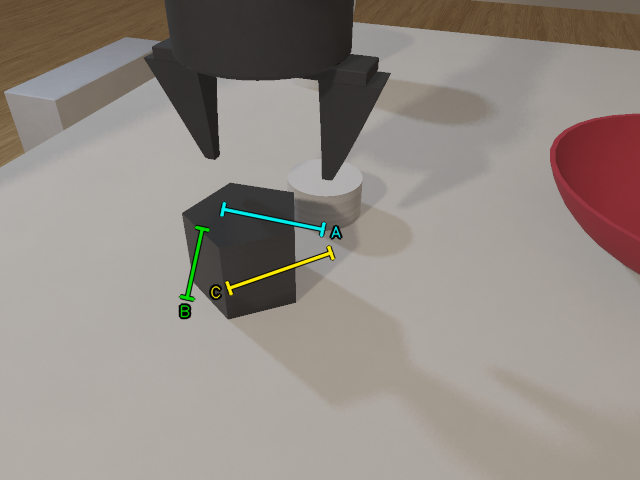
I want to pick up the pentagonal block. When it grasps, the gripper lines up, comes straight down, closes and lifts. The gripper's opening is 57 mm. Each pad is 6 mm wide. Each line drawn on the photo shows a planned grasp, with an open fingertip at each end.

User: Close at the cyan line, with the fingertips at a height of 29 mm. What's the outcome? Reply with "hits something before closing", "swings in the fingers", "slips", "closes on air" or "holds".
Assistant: holds

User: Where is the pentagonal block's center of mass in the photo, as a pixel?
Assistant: (247, 248)
